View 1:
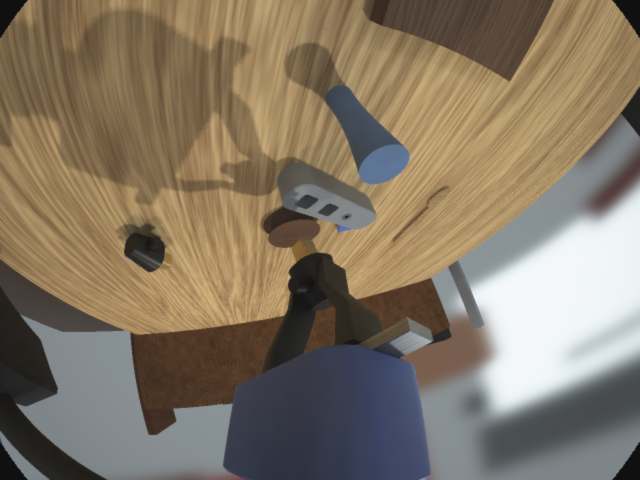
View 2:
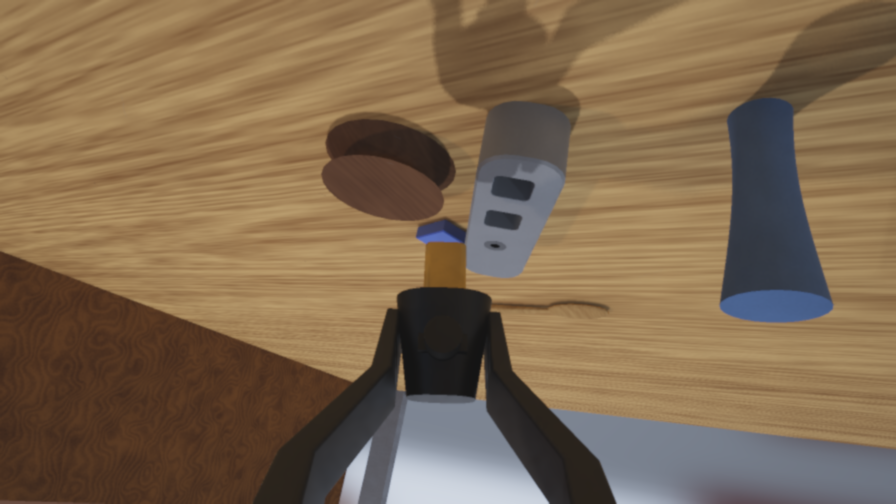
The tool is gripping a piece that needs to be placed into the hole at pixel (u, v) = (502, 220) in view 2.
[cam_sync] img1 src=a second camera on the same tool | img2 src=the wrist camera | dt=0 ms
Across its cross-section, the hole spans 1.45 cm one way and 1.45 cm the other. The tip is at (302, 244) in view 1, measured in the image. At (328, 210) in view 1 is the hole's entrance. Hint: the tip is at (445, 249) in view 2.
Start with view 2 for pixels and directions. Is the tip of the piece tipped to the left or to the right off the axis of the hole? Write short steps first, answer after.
Tip at (445, 249)
50 mm back along its center line: (440, 397)
If it were straight, that would be at (417, 395)
The difference has a component of 23.9 px to the right
At about 3.22 px/mm, that's 23.9 / 3.22 = 7.4 mm
Its back end leans asin(7.4 / 50) = 9° that way, so its tip points to the left
So: left

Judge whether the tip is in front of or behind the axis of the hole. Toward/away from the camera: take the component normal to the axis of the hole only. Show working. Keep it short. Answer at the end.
View 2: tip at (445, 249), hole at (502, 220)
View 1: tip at (302, 244), hole at (328, 210)
Let g be the gap along the axis, d the offset away from view 2's camera, and s the offset to the right in view 2
s ≈ -19.1 mm
In view 2 it looks 12.8 mm out along the axis: 0.89 g + 0.46 d + 0.02 s = 12.8
In view 1 it looks -28.1 mm across the axis (right is positive): 0.54 d + 0.84 s = -28.1
Solving: g = 26.4 mm, d = -22.3 mm
So: in front

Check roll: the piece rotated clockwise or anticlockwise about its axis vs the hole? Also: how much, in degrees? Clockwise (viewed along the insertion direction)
anticlockwise, 1°

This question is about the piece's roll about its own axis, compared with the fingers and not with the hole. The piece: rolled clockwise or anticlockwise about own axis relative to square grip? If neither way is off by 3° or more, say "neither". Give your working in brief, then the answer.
Across its tip, its midline runs from (426, 248) to (464, 250)
Square in the fingers, that would run from (426, 248) to (464, 250)
So it's rolled about 0°
So: neither

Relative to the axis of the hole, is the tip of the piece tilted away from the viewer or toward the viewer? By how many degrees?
0°
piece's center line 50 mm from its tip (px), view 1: (327, 303)
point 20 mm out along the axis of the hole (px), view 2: (495, 265)
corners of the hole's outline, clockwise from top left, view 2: (487, 209), (523, 215), (517, 231), (483, 225)
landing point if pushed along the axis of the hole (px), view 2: (458, 185)
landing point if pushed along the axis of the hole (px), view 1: (294, 217)

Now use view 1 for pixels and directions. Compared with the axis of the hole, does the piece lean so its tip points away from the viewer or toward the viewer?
away

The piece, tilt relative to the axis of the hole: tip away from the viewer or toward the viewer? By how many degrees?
away, 5°
